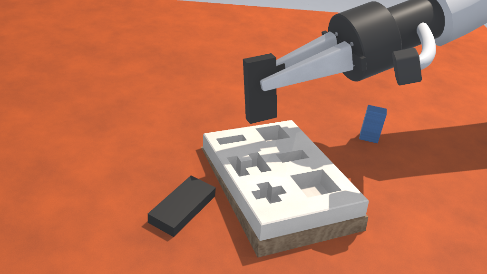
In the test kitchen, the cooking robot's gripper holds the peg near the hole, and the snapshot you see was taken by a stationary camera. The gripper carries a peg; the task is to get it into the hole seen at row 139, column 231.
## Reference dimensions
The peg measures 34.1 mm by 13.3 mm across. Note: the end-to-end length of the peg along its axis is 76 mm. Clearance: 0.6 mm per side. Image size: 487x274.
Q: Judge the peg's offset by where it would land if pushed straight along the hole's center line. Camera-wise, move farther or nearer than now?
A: Farther
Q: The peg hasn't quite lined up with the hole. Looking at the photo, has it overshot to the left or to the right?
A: It has overshot to the right.
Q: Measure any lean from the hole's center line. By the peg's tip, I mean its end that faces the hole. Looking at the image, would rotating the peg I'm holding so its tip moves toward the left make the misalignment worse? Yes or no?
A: No
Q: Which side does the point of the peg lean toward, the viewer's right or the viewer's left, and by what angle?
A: The viewer's right, 6°
